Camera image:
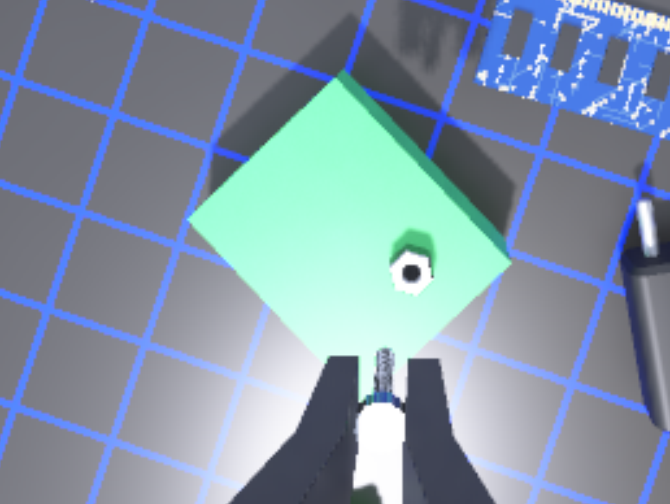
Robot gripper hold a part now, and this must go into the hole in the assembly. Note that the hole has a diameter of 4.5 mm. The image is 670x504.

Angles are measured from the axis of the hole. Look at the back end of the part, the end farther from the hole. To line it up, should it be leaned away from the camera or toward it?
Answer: Toward it

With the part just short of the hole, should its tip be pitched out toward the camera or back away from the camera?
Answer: Back away from the camera

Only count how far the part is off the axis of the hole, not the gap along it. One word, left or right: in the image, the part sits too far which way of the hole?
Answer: left

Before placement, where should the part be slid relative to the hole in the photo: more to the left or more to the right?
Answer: It should be slid more to the right.

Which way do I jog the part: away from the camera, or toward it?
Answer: toward

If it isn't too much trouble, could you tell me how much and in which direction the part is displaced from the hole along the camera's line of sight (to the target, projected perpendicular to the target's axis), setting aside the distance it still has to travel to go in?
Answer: 2.3 mm away from the camera

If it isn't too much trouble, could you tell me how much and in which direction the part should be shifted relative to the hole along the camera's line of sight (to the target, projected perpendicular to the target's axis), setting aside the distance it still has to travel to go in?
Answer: 2.3 mm toward the camera
